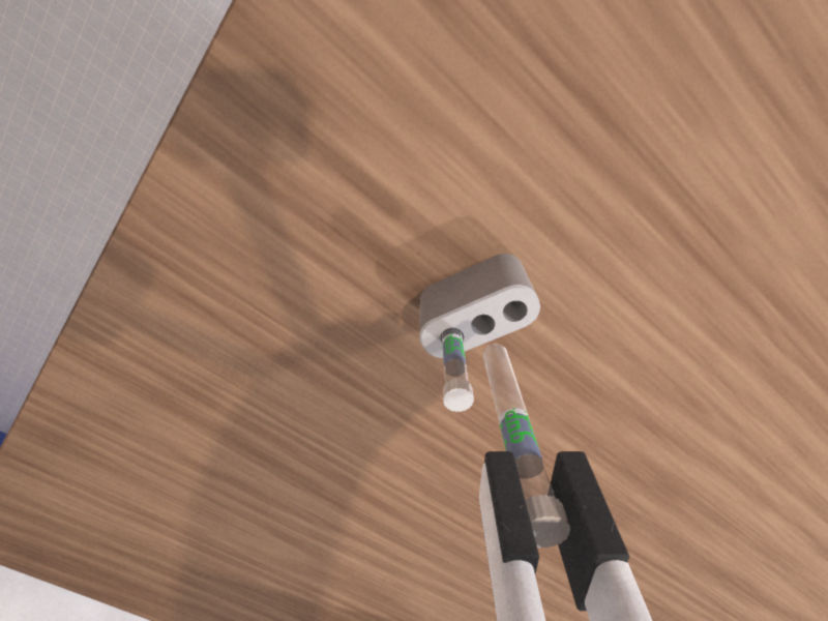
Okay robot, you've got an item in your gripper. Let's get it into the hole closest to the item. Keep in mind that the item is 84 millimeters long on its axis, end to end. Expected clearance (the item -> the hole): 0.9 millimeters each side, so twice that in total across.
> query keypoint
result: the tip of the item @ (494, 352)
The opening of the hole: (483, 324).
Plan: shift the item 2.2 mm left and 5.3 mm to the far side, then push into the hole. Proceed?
Yes. It's already straight, so go ahead.

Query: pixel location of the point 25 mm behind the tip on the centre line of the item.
(505, 389)

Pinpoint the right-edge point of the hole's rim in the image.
(495, 322)

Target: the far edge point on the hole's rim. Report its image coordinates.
(485, 334)

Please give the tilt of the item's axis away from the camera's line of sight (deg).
34 degrees

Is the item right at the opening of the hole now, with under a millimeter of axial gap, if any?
no

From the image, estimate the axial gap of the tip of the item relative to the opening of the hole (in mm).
32.1 mm

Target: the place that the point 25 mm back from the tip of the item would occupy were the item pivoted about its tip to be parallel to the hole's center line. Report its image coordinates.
(503, 391)

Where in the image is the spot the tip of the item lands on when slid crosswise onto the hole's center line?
(491, 363)

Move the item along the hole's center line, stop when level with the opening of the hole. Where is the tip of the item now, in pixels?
(485, 314)
